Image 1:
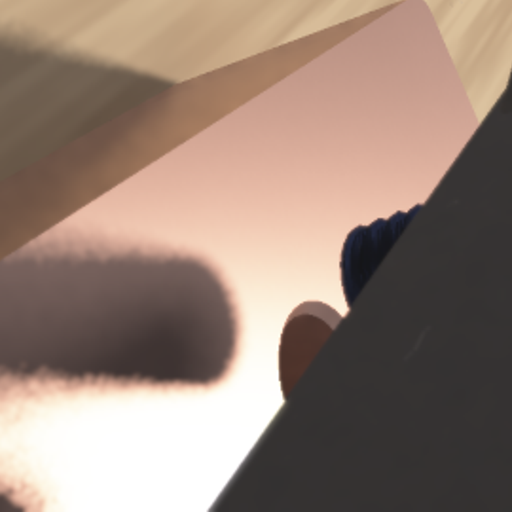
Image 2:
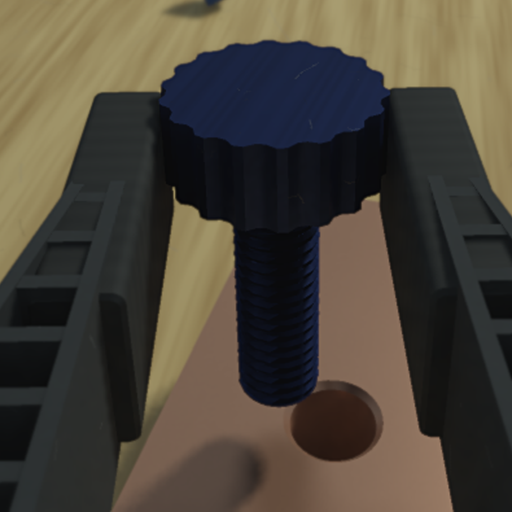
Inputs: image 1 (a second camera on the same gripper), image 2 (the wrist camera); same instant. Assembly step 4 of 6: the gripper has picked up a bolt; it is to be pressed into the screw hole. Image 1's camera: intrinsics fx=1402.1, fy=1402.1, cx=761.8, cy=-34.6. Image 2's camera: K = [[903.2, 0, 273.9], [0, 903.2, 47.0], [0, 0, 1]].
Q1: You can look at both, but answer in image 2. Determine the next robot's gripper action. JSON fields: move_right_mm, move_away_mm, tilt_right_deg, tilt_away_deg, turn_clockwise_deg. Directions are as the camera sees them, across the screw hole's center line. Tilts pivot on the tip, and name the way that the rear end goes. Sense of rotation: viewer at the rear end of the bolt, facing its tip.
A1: {"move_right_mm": 8.2, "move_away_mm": 0.8, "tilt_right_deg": 0, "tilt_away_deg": -2, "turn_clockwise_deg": 0}
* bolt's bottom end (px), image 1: (373,290)
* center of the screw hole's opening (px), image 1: (328,382)
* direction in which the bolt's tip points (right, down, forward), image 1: [-0.93, 0.35, 0.13]
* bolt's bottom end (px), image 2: (278,378)
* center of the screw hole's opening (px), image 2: (333,419)
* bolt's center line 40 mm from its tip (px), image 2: (275,147)
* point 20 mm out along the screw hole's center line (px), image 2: (335,321)
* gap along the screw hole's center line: 9 mm
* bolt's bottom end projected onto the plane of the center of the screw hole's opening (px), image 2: (279,422)
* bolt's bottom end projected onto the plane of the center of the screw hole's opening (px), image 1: (279,322)
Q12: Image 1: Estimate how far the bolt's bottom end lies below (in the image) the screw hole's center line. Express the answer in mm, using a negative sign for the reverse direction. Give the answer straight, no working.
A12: -6
